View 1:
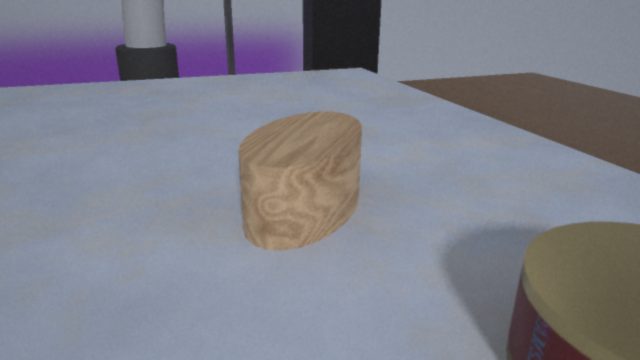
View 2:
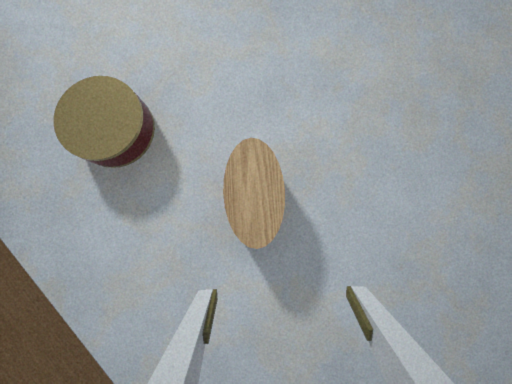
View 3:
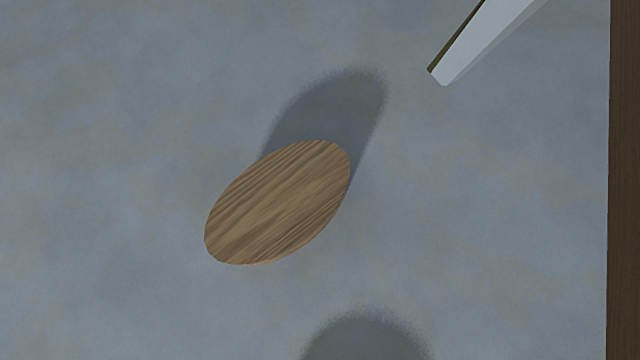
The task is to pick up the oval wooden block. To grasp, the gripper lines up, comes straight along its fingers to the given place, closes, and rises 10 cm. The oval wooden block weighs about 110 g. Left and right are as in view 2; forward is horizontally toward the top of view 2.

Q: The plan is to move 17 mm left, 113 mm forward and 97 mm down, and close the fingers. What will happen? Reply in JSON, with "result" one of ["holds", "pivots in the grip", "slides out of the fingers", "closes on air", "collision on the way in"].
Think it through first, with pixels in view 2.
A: Open fingertips: (218, 138) and (287, 136)
Their height above the table: 46 mm
Way in: clear.
Between the pads: nothing. They close 4 mm short of it.
Answer: {"result": "closes on air"}
